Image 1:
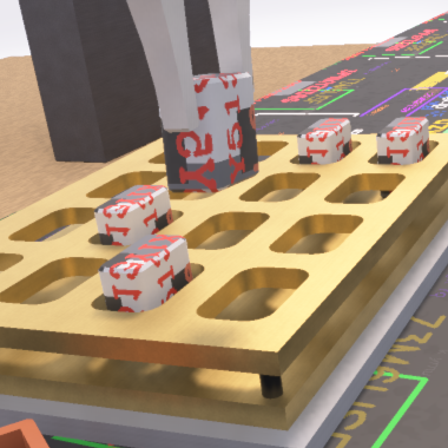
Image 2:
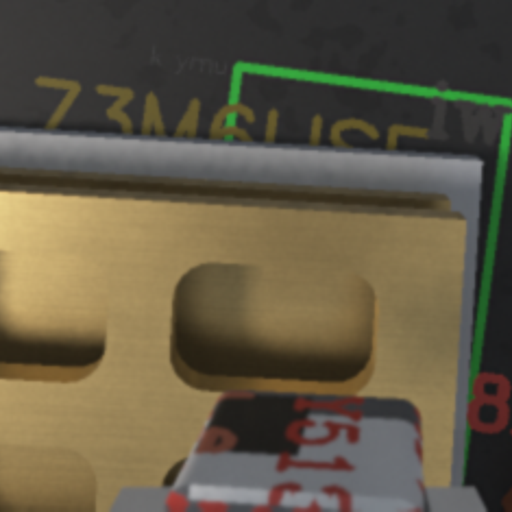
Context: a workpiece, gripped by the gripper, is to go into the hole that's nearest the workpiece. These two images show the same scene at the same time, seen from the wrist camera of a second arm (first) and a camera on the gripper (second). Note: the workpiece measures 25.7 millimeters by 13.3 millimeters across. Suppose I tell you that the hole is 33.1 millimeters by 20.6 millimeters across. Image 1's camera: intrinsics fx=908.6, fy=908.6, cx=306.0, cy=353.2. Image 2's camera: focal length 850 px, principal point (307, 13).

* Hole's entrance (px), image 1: (254, 292)
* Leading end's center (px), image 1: (215, 183)
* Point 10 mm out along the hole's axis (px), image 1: (249, 255)
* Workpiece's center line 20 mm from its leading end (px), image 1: (207, 94)
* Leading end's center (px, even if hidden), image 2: (317, 443)
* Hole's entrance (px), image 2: (274, 330)
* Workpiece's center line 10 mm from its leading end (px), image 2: (308, 487)
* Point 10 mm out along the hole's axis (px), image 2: (272, 355)
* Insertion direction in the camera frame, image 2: [-0.01, 0.00, 1.00]
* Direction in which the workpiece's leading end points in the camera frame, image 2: [0.12, 0.01, 0.99]
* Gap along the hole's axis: 3.01 cm
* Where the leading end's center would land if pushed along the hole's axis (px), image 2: (313, 349)
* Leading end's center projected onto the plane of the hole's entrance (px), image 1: (233, 302)

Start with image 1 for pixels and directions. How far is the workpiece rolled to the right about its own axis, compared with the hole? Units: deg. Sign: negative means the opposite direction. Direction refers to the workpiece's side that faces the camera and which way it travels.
4

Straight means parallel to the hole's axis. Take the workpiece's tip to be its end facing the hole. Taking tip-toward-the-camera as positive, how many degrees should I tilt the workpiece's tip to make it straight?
-7 degrees

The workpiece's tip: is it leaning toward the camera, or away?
toward

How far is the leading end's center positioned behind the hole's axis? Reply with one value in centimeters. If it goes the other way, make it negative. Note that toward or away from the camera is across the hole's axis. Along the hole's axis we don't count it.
-0.45

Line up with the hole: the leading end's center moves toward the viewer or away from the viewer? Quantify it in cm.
Away, 0.45 cm

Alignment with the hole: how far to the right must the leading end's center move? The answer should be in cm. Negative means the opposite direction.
0.54

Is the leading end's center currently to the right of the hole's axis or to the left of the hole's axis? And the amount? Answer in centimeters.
Left, 0.54 cm

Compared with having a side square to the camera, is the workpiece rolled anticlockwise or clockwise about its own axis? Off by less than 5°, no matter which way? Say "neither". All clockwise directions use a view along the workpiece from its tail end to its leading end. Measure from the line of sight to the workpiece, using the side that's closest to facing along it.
Clockwise

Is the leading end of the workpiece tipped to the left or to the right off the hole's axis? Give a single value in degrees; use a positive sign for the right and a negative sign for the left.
-3

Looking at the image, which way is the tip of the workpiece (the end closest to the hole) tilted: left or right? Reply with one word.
left

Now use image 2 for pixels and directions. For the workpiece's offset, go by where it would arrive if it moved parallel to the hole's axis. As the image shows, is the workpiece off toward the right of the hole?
Yes

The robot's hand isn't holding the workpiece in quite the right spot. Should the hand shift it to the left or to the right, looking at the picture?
It should shift it to the left.
